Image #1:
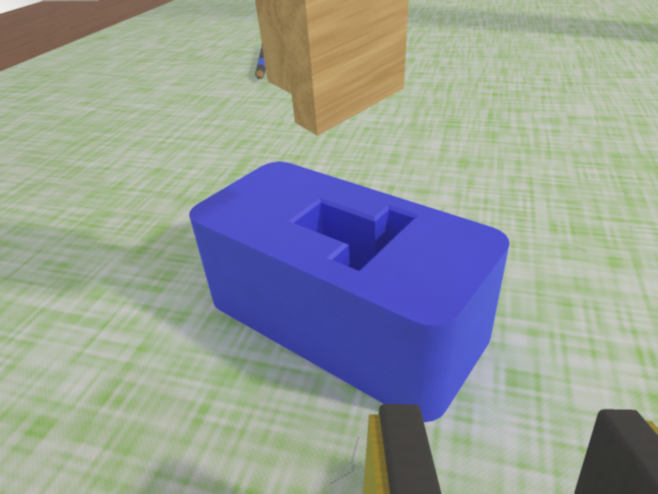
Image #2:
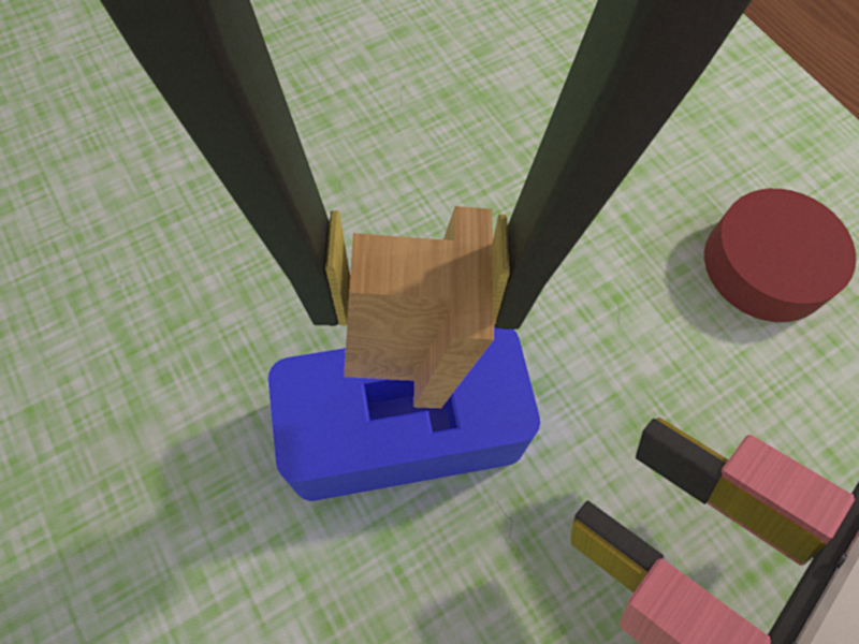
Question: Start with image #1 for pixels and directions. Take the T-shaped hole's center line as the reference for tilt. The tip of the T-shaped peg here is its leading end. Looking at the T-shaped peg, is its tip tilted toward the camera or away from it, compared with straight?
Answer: away

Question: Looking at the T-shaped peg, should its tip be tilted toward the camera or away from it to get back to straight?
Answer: toward

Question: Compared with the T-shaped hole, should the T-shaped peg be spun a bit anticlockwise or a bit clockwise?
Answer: anticlockwise

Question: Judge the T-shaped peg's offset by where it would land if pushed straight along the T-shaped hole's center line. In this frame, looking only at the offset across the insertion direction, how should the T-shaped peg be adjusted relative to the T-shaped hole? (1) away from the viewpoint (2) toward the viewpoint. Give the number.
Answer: 2

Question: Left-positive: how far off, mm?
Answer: 4.4 mm
